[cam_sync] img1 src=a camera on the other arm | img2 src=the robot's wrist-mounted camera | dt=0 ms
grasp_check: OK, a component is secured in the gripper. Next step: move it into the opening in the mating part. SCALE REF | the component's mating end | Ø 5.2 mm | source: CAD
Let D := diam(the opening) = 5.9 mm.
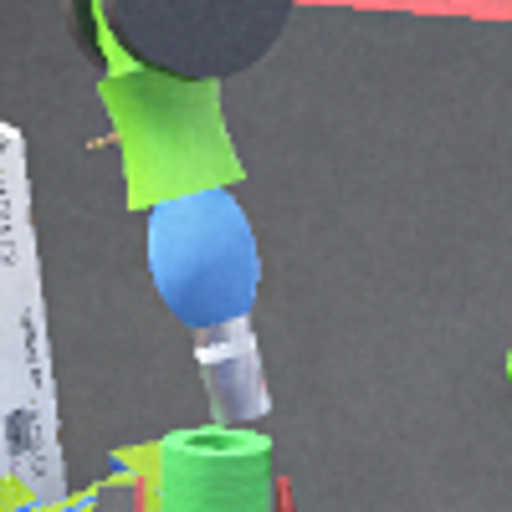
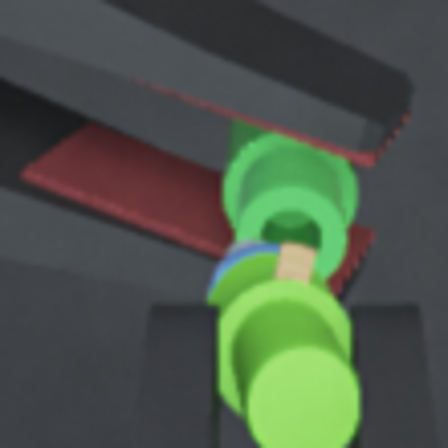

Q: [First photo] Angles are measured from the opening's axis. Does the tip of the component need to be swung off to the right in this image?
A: No.

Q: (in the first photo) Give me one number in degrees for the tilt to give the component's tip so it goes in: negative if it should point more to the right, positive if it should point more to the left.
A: +15.8°

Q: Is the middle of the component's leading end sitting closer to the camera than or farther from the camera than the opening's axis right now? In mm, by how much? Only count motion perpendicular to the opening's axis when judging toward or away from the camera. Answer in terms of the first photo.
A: 3.1 mm closer

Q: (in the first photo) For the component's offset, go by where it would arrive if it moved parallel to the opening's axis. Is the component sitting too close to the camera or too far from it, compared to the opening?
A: Too close
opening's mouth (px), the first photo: [216, 441]
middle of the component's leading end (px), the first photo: [243, 415]
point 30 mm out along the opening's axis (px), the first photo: [226, 102]
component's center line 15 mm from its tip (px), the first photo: [201, 250]
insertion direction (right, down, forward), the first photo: [-0.01, 0.95, 0.30]
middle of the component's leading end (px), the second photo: [249, 267]
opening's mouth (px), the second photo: [290, 239]
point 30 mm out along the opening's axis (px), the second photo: [292, 417]
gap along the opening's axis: 3.3 mm
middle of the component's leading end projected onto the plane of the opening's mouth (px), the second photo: [250, 251]
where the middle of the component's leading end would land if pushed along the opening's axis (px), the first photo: [242, 450]

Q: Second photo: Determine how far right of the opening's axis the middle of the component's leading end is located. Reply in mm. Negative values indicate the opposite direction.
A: -3.7

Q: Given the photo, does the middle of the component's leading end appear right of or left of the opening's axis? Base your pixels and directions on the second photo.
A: left

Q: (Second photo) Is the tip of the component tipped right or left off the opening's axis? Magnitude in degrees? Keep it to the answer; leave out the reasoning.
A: 5.5 deg left

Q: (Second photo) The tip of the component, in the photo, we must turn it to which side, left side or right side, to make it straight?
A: right
